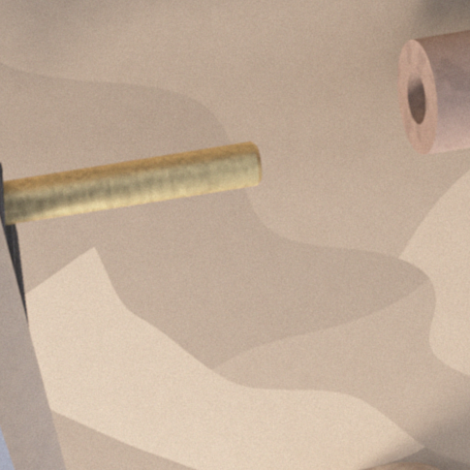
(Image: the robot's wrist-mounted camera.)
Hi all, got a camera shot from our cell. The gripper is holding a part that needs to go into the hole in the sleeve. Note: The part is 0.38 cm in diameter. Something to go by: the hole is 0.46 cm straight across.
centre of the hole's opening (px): (416, 97)
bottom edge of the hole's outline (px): (419, 124)
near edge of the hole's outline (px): (425, 95)
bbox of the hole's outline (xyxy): [407, 71, 425, 124]
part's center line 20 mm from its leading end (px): (26, 199)
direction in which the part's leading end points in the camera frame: [0.99, -0.15, -0.08]
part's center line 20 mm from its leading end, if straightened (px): (26, 199)
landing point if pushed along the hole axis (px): (430, 135)

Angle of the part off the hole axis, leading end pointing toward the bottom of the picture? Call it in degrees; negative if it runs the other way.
0

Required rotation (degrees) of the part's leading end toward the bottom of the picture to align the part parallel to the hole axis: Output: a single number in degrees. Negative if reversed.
0

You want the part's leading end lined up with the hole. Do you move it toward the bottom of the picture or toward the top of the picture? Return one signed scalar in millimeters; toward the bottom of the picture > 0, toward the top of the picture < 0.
-3

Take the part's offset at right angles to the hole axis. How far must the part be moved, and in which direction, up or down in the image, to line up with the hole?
3 mm up

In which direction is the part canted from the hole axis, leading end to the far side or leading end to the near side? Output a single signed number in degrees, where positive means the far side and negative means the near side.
0

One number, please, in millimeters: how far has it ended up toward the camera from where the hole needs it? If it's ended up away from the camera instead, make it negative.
+2 mm

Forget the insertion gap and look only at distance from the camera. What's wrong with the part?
Too close to the camera.
